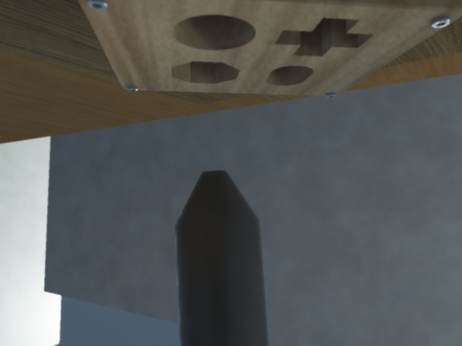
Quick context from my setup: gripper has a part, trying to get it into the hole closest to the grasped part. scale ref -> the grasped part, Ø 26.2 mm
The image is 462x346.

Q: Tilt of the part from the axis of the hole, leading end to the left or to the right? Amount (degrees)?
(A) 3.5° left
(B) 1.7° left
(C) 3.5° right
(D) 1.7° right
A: A

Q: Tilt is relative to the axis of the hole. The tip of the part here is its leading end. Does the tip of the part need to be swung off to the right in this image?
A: Yes.

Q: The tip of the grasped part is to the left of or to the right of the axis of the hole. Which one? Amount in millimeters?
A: 0 mm

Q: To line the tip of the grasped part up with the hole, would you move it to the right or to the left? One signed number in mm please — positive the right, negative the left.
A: 0

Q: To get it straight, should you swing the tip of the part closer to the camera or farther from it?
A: closer

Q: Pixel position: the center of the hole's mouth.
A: [213, 34]

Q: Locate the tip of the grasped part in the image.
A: [214, 171]

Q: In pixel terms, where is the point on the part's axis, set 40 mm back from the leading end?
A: [222, 304]

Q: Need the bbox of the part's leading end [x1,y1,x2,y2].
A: [202, 170, 226, 173]

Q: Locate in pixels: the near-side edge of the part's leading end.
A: [214, 170]

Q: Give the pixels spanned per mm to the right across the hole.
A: 3.1

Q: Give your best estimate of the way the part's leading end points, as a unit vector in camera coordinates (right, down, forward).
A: [-0.06, -0.99, 0.13]

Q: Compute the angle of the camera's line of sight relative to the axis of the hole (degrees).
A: 66.4°

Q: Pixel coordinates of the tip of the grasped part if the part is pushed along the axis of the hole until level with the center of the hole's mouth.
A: [214, 35]

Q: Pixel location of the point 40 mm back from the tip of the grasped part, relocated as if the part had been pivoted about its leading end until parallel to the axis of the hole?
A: [214, 303]
